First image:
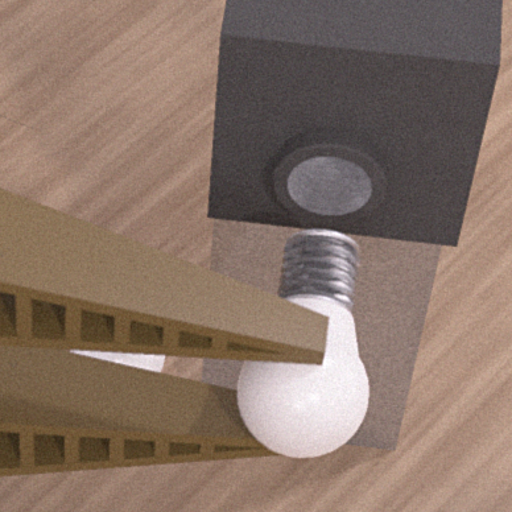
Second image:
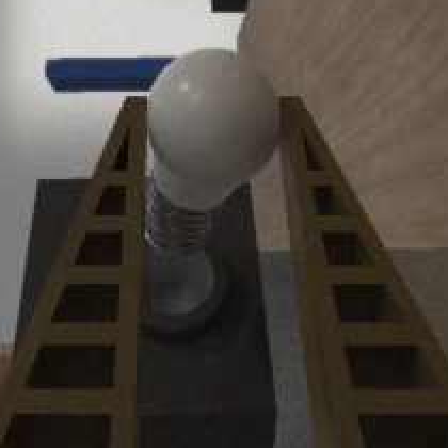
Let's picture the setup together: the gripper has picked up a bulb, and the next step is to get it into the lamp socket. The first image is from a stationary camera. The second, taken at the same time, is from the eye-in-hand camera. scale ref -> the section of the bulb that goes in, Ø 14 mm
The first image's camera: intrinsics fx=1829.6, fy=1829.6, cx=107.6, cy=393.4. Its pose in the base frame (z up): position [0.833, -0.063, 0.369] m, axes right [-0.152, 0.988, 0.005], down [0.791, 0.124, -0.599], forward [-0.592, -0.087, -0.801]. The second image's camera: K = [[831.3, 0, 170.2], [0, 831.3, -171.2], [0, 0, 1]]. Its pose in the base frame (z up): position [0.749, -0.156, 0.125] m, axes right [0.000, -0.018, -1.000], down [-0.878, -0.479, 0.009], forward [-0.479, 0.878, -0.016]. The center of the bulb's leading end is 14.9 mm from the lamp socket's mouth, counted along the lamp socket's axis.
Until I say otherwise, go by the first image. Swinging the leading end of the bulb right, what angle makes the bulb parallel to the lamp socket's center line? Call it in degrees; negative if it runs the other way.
-1
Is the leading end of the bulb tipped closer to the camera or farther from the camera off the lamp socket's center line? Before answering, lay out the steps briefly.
If it were straight, the bulb would be seen about 48° from end-on
It's seen about 61° from end-on
Its tail end leans 61 - 48 = 13° farther from the camera, so its leading end points closer to the camera
Final answer: Closer
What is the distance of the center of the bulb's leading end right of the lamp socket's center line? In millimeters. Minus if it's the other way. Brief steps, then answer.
Leading end at (323, 246), lamp socket at (329, 186)
Gap along the axis ≈ 14.9 mm
Pushed straight in, it lands at (329, 186)
Its miss has a component of 0.5 px right
Scale that way ≈ 5.49 px/mm
Offset = 0.5 / 5.49 = 0.1 mm
Final answer: +0.1
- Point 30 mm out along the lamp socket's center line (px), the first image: (315, 311)
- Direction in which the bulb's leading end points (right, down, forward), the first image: [0.17, -0.90, 0.39]
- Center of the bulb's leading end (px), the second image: (173, 223)
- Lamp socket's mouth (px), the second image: (173, 274)
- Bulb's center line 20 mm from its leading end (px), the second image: (200, 151)
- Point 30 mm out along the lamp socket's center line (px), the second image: (174, 167)
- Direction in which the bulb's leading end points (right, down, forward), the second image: [-0.23, 0.85, 0.48]
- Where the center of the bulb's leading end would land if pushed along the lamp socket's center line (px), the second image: (173, 274)
